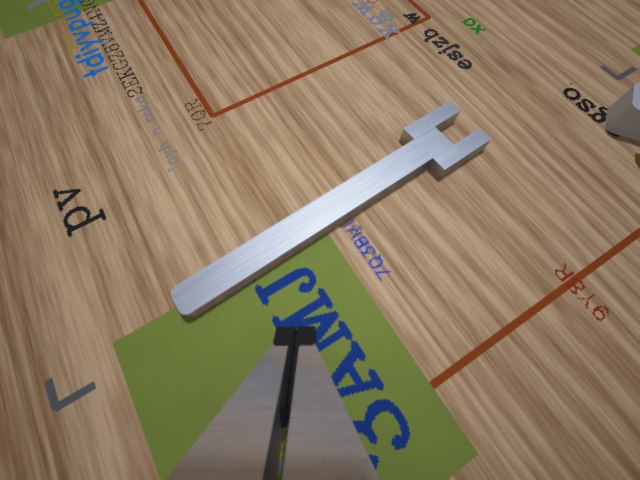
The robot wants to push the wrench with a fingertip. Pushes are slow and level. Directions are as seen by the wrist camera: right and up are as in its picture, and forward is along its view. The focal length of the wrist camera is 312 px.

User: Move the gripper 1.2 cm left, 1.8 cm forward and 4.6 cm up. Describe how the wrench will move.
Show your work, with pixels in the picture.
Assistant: The push goes from (296, 335) to (273, 221).
In the picture, it goes mostly up.
The center of mass is at (352, 196).
The push's line passes left of the center of mass.
Pushing up, left of the center of mass, turns it clockwise.
Answer: It slides, and turns clockwise by about 15° (seen from above).
